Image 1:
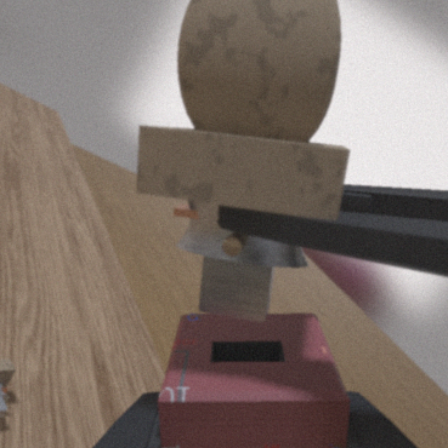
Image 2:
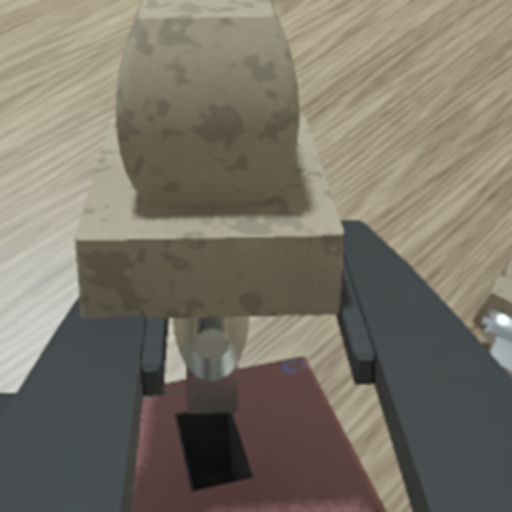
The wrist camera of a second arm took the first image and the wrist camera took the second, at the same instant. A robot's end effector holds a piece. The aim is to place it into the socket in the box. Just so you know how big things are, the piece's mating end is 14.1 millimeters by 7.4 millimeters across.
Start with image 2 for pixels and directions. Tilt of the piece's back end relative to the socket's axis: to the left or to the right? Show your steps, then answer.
Tip at (211, 377)
50 mm back along its center line: (207, 72)
If it were straight, that would be at (189, 61)
The difference has a component of 16.3 px to the right
At about 7.34 px/mm, that's 16.3 / 7.34 = 2.2 mm
Its back end leans asin(2.2 / 50) = 3° that way, so its tip points to the left
Final answer: right

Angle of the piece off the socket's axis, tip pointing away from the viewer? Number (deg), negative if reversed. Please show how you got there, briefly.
If it were straight, the piece would be seen about 53° from end-on
It's seen about 47° from end-on
Its back end leans 53 - 47 = 6° toward the viewer, so its tip points away from the viewer
Final answer: +6

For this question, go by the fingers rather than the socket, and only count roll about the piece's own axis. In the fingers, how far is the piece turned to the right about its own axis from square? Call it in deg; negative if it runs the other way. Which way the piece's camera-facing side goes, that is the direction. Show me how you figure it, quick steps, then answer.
Across its tip, its midline runs from (189, 378) to (234, 377)
Square in the fingers, that would run from (189, 378) to (234, 377)
So it's rolled about 0°
Final answer: 0

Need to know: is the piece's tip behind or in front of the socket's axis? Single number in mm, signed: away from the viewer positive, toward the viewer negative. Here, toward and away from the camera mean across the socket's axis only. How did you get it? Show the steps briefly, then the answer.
Image 2: tip at (211, 377), socket at (211, 443)
Image 1: tip at (234, 311), socket at (247, 351)
Let g be the gap along the axis, d the offset away from image 2's camera, and s the offset to the right in image 2
s ≈ 0.8 mm
In image 2 it looks 8.8 mm out along the axis: 0.75 g + 0.66 d = 8.8
In image 1 it looks -2.8 mm across the axis (right is positive): -0.99 d + 0.12 s = -2.8
Solving: g = 9.2 mm, d = 2.9 mm
Final answer: +2.9

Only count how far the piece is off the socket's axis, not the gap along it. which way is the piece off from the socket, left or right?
right

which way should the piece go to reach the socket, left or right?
left

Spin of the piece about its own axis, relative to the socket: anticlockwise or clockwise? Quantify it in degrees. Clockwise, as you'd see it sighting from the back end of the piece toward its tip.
11 deg clockwise

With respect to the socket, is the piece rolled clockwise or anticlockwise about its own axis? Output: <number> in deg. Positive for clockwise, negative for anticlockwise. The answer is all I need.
+11
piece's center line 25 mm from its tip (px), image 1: (248, 195)
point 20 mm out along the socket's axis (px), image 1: (247, 265)
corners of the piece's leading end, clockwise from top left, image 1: (208, 300), (267, 310), (262, 323), (200, 311)
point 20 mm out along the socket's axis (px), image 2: (203, 325)
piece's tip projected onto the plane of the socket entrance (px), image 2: (215, 429)
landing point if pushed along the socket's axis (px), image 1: (234, 348)

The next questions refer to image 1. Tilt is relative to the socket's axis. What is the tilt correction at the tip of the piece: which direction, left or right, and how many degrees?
Right, 7°

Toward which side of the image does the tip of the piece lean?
Left

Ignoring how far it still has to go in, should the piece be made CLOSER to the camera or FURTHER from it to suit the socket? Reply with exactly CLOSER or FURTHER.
CLOSER

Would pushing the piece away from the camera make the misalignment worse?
Yes
